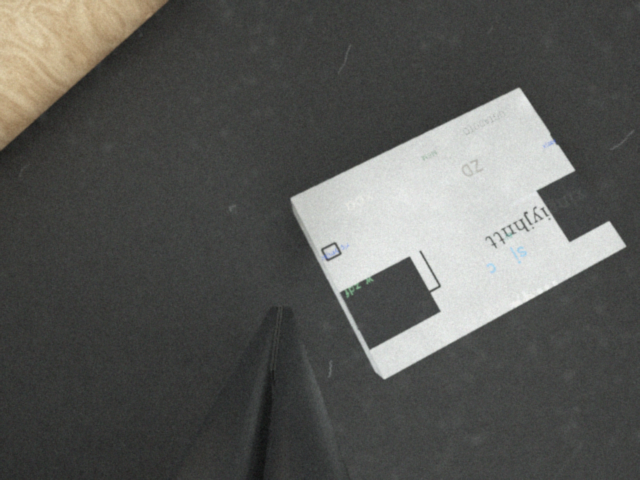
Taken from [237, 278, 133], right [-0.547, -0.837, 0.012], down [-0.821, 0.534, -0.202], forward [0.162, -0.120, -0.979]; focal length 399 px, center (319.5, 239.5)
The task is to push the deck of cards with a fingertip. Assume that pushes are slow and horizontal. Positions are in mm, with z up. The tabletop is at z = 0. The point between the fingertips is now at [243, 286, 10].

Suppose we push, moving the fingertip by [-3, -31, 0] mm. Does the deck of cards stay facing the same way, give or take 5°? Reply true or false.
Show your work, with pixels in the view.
The push goes from [281, 318] to [371, 270].
In the view, it goes mostly right.
The center of mass is at [448, 228].
The push's line passes through the center of mass.
Pushing right, through the center of mass, slides it with almost no turn.
Answer: true
